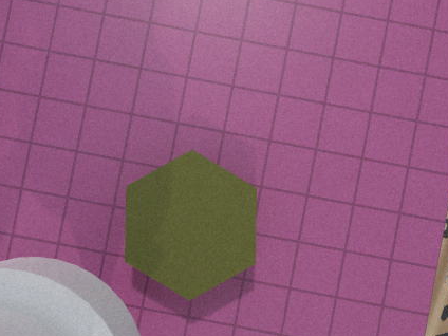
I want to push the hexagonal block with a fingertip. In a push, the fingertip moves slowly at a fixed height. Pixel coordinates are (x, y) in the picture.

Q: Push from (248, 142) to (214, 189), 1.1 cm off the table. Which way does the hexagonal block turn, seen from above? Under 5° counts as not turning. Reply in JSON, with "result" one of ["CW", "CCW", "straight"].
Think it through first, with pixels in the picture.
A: In the picture, it goes mostly down.
The center of mass is at (192, 223).
The push's line passes through the center of mass.
Pushing down, through the center of mass, slides it with almost no turn.
Answer: {"result": "straight"}
